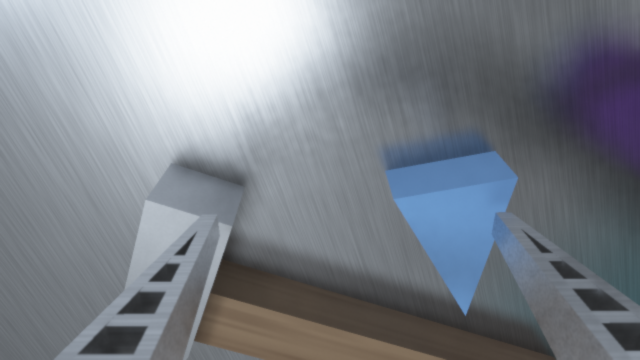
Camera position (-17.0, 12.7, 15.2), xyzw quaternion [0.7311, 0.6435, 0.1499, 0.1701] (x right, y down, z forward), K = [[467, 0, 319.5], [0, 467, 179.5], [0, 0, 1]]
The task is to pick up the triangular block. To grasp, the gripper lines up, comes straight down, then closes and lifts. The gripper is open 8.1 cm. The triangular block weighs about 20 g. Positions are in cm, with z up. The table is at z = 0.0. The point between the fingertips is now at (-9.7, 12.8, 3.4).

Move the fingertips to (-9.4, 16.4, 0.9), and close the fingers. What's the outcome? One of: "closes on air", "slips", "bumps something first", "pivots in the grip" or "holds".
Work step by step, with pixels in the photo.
Open fingertips: (337, 181) and (574, 180)
Their height above the table: 0.9 cm
Way in: clear.
The fingers overlap it by 1.3 cm from their tips.
Width at the pads: 3.7 cm
Once gripped, the pads press on it about 5° from head-on.
Weight: about 20 g
Center of mass: (450, 218), 1.5 cm horizontally from the middle of where it's gripped
The pads can hold that.
Answer: holds

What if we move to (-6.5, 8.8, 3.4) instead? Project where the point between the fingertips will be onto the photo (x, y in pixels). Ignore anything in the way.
(243, 318)

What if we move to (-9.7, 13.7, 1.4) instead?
(377, 190)

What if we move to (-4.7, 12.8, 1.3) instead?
(364, 306)
